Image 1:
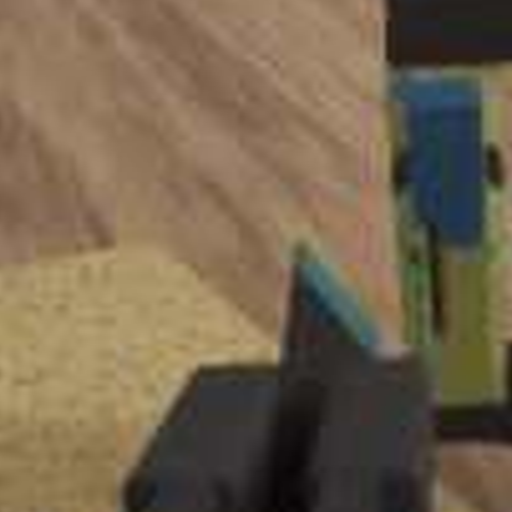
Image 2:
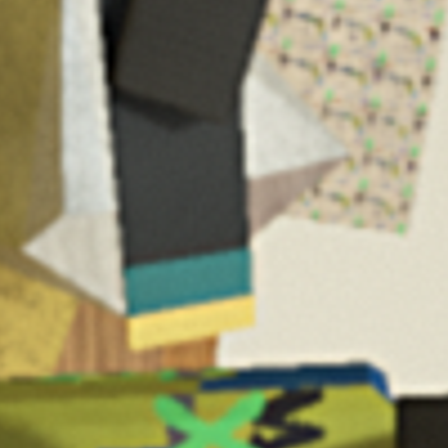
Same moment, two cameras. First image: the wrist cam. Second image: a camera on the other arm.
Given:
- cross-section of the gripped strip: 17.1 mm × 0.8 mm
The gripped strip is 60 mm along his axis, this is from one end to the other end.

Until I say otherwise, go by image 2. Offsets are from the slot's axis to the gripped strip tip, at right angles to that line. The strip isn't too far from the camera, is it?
Yes, it is.
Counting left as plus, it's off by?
-5 mm
